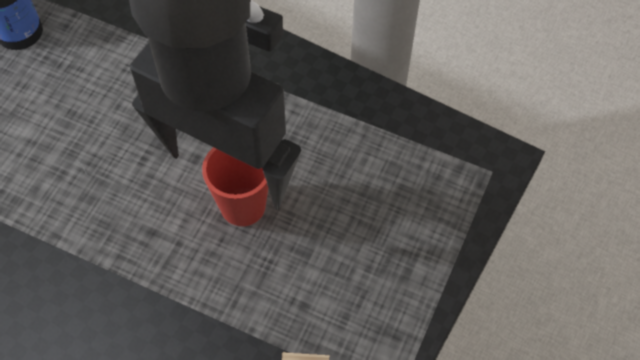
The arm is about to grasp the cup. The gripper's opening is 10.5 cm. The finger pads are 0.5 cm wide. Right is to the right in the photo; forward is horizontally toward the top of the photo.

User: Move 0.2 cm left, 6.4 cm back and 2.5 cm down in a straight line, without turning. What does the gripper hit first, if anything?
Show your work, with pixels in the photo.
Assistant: Path of the gripper's tip: [226, 181] to [222, 258]
Height above the table: 7.0 cm to 4.5 cm
Nothing is in the way.
Answer: Nothing
